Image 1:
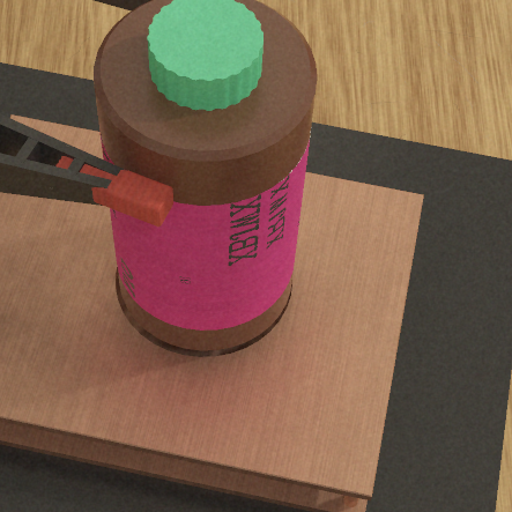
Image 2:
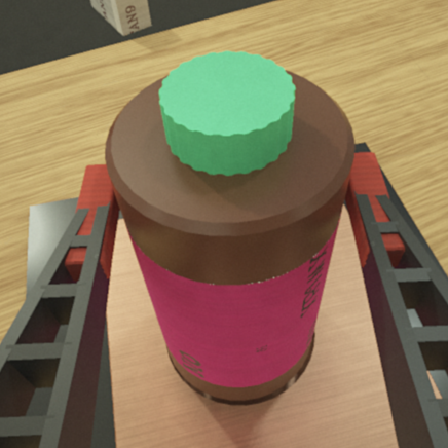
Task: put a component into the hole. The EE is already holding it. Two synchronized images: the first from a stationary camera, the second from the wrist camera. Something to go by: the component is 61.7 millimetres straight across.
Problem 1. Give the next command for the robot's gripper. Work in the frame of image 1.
It's lined up and straight, so guide it straight in.
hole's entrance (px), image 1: (204, 278)
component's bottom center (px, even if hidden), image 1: (205, 277)
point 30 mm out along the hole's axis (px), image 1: (203, 231)
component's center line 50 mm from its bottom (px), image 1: (205, 195)
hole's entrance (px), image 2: (239, 327)
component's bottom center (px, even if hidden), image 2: (238, 326)
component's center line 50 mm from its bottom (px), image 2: (235, 263)
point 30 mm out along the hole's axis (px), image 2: (238, 293)
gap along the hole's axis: 0.2 mm
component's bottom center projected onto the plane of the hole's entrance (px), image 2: (238, 326)
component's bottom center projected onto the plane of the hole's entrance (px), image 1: (205, 277)

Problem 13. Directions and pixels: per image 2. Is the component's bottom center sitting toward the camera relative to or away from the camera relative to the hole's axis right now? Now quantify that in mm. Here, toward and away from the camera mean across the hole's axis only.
away, 0.4 mm
